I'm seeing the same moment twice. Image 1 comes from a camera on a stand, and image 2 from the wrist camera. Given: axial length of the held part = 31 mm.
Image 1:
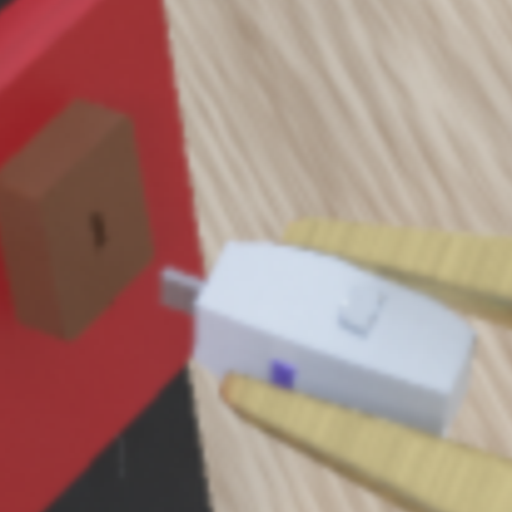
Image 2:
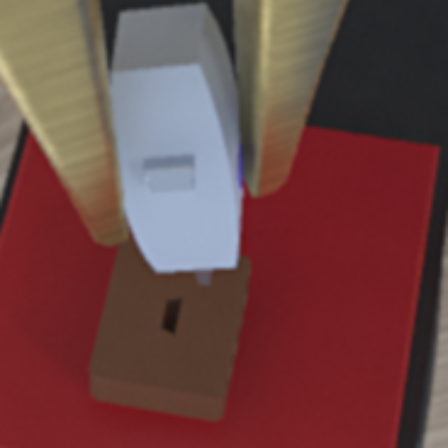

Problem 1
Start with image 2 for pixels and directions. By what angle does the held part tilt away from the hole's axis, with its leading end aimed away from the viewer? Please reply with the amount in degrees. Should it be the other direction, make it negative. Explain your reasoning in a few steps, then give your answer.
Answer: If it were straight, the held part would be seen about 31° from end-on
It's seen about 45° from end-on
Its tail end leans 45 - 31 = 14° away from the viewer, so its leading end points toward the viewer
Answer: -14
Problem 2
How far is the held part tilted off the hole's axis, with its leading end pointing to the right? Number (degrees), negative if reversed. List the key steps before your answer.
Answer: Leading end at (205, 272)
30 mm back along its center line: (160, 44)
If it were straight, that would be at (216, 99)
The difference has a component of 59.1 px to the left
At about 11.01 px/mm, that's 59.1 / 11.01 = 5.4 mm
Its tail end leans asin(5.4 / 30) = 10° that way, so its leading end points to the right
Answer: 10
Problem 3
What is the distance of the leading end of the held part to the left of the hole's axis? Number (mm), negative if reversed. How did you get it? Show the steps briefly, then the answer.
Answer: Leading end at (205, 272), hole at (171, 315)
Gap along the axis ≈ 10.2 mm
Pushed straight in, it lands at (202, 318)
Its miss has a component of 31.3 px to the right
Scale that way ≈ 8.86 px/mm
Offset = 31.3 / 8.86 = 3.5 mm
Answer: -3.5
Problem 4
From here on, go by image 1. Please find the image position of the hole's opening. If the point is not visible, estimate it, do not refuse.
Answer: (98, 230)
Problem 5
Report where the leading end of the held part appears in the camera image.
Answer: (163, 284)
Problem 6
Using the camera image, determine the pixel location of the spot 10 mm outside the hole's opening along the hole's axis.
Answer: (182, 261)
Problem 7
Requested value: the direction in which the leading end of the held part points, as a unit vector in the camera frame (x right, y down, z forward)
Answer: [-0.94, -0.34, 0.03]
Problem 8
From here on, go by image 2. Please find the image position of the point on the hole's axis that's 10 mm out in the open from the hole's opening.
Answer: (172, 269)
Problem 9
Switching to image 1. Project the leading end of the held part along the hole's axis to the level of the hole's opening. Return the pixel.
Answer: (78, 252)
